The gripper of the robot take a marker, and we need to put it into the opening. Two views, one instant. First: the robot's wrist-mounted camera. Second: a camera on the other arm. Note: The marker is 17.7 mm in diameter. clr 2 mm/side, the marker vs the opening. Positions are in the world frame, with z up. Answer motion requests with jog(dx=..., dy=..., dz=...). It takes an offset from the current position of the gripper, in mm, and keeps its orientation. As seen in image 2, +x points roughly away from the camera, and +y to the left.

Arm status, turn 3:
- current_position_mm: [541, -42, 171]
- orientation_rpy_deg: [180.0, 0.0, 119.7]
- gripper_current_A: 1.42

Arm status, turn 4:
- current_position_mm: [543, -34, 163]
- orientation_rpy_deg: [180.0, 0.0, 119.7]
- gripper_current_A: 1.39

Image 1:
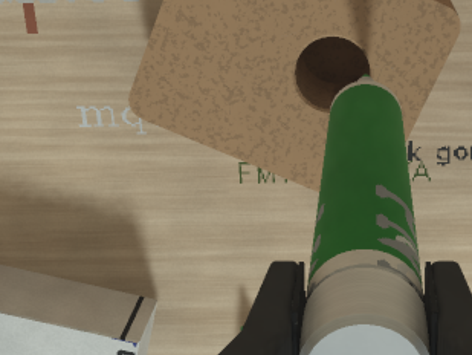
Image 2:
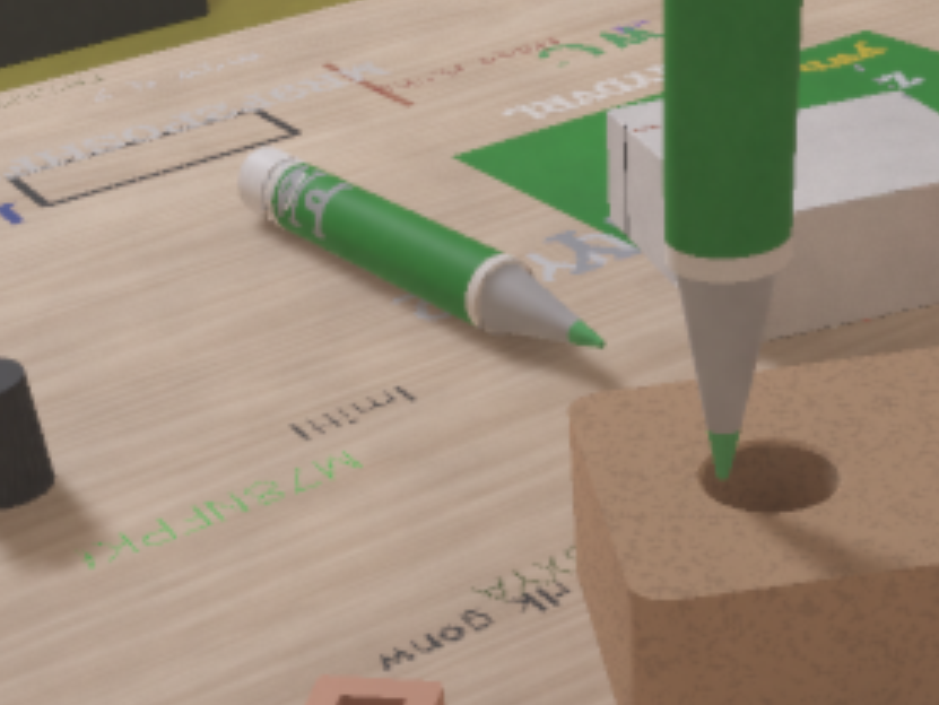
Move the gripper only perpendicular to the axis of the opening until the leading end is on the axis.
jog(dx=5, dy=-8, dz=0)
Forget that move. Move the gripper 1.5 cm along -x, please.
jog(dx=-15, dy=0, dz=0)
